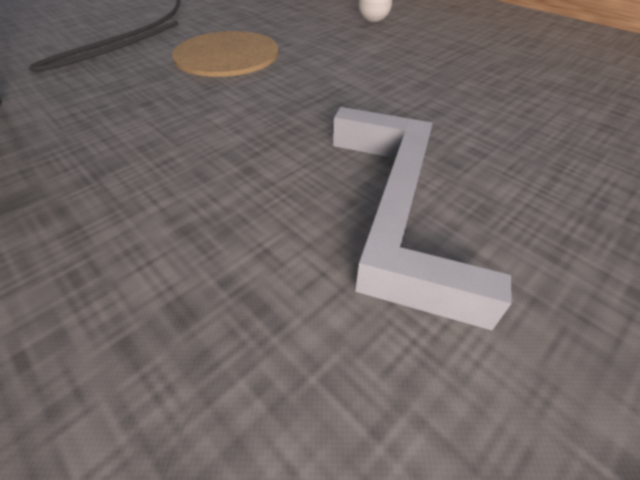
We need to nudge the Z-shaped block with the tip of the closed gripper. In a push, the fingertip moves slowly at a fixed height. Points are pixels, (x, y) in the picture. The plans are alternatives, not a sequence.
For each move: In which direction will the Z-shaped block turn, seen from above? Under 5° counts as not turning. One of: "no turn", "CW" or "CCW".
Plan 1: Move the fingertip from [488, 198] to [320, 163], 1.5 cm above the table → CCW
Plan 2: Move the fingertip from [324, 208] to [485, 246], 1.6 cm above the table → CCW
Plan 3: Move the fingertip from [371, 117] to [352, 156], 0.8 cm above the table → CCW
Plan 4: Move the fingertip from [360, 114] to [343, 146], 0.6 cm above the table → CCW
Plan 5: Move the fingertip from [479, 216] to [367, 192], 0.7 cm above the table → no turn
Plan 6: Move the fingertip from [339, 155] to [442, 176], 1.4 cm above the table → CW
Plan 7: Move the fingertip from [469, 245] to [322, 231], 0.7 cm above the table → CW
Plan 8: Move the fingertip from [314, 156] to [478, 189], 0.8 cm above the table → CW
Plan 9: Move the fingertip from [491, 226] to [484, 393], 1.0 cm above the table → CW
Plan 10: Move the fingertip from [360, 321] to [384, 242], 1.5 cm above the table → no turn
